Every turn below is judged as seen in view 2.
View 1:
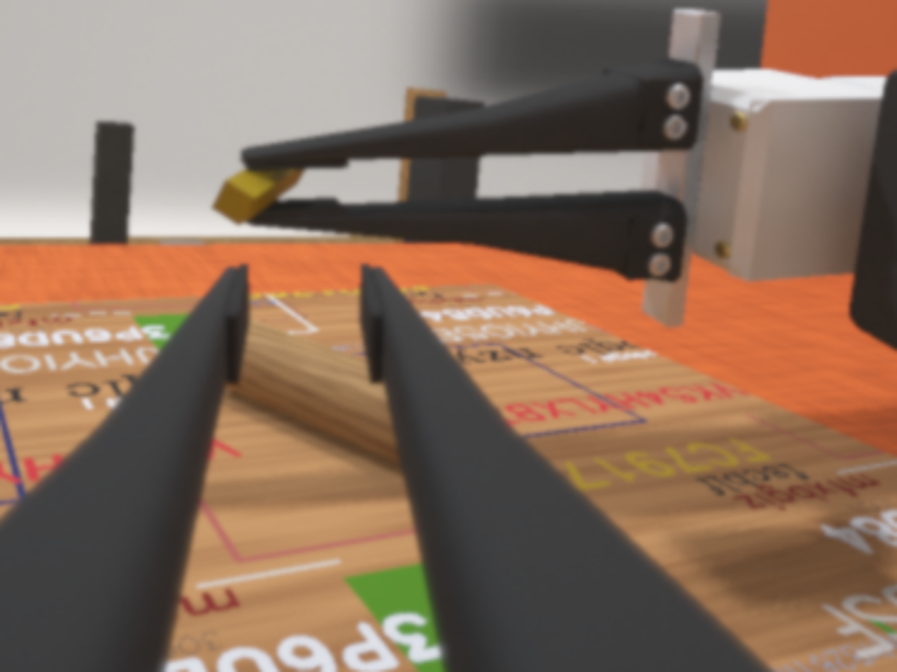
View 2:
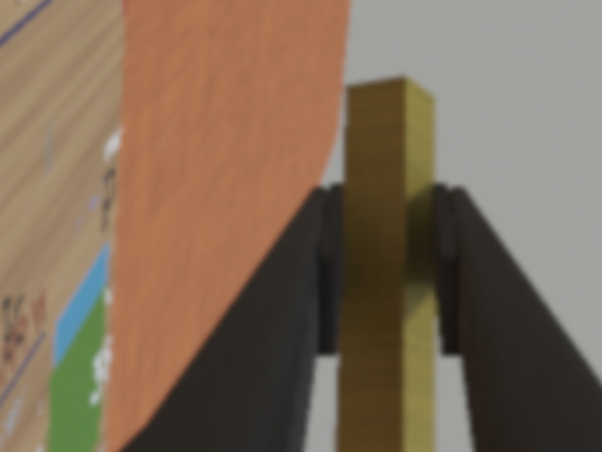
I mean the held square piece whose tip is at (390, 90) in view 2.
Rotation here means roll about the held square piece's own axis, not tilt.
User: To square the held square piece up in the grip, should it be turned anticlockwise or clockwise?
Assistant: clockwise
